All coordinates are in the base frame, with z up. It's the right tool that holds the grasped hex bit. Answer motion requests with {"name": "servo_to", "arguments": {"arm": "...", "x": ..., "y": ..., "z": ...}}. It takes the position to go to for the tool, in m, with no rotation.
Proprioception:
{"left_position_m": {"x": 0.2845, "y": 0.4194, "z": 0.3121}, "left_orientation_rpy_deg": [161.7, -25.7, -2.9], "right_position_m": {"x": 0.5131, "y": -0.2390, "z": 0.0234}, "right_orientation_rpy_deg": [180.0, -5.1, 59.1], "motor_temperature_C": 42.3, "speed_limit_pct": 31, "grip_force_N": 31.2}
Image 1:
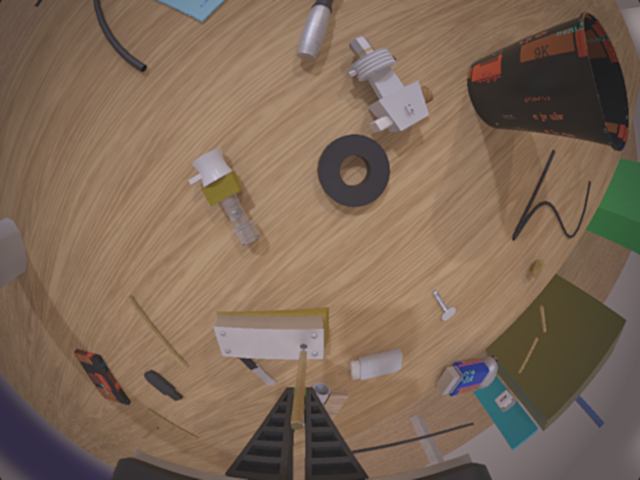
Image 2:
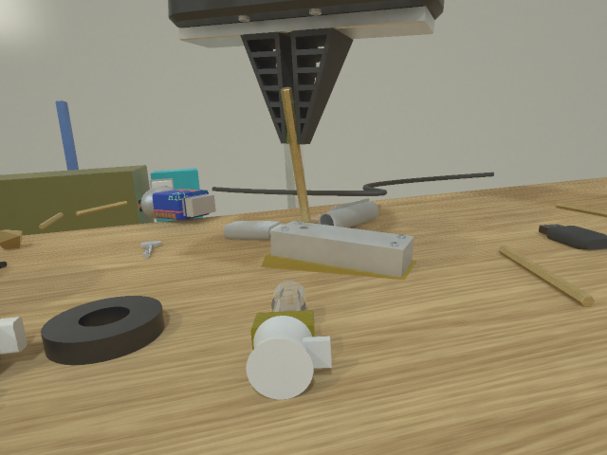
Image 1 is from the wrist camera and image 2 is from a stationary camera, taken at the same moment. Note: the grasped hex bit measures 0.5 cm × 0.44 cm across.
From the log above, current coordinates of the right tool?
{"x": 0.5131, "y": -0.2390, "z": 0.0234}

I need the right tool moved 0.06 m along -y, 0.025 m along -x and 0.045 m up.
{"name": "servo_to", "arguments": {"arm": "right", "x": 0.4881, "y": -0.2990, "z": 0.0684}}
